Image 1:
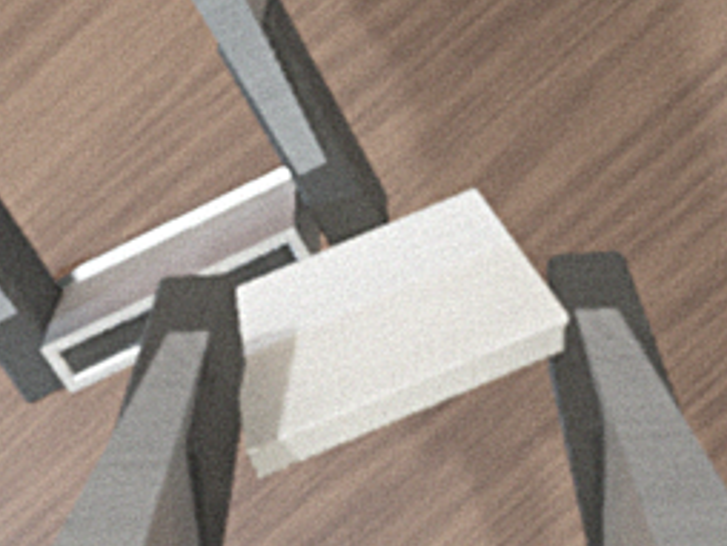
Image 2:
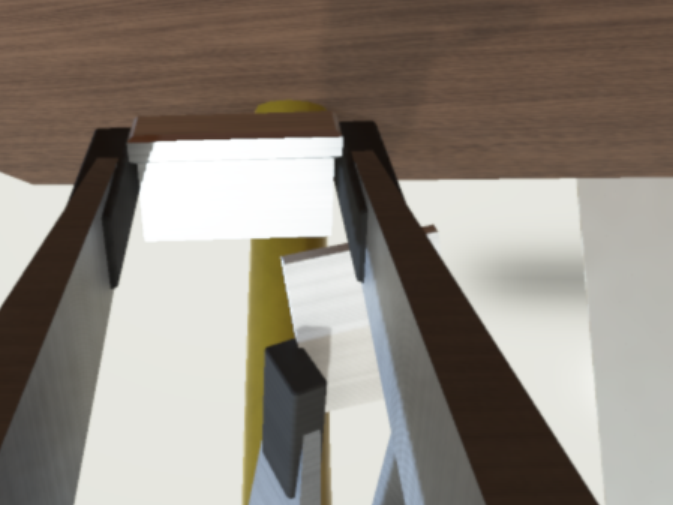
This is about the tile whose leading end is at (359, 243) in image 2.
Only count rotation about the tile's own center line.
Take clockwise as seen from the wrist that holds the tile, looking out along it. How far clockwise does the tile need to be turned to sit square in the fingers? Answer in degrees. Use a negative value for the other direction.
18
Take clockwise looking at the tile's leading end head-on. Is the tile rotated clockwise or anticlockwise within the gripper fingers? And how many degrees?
18 degrees clockwise
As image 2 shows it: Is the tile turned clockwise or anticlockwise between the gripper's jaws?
clockwise
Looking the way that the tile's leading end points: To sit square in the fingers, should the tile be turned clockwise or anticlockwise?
clockwise
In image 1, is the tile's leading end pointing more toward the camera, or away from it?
away
